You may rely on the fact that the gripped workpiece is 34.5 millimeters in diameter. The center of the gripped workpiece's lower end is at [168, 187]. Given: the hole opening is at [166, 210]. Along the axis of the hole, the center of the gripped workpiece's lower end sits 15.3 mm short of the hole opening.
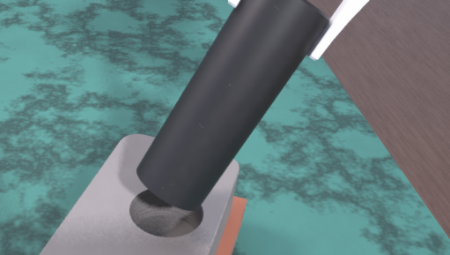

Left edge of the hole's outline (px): [129, 207]
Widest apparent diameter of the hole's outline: 74 px
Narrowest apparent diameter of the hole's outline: 50 px
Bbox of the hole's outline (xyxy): [129, 186, 203, 237]
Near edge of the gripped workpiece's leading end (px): [171, 205]
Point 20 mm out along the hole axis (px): [169, 178]
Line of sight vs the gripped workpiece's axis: 69°
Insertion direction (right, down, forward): [-0.06, 0.72, 0.69]
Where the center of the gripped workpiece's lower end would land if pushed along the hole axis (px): [166, 211]

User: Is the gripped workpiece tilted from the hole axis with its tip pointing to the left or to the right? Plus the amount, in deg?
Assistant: 26° left

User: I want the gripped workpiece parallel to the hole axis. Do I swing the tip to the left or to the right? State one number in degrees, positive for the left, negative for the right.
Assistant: -26

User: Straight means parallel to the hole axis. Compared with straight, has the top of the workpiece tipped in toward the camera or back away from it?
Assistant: It has tipped 16 degrees back away from the camera.

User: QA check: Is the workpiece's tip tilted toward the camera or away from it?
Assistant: The tip is tilted 16° toward the camera.
